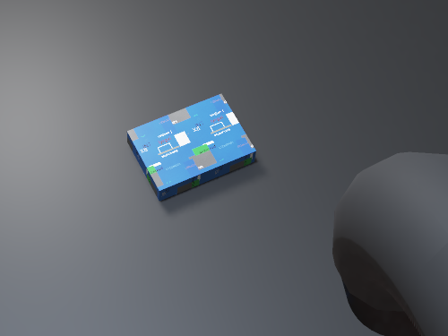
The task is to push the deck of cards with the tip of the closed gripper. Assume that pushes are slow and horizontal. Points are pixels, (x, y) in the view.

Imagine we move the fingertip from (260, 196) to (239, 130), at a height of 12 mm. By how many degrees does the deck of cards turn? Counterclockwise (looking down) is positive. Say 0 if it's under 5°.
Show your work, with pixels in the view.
In the view, it goes mostly up.
The center of mass is at (190, 146).
The push's line passes right of the center of mass.
Pushing up, right of the center of mass, turns it counterclockwise.
Answer: 28
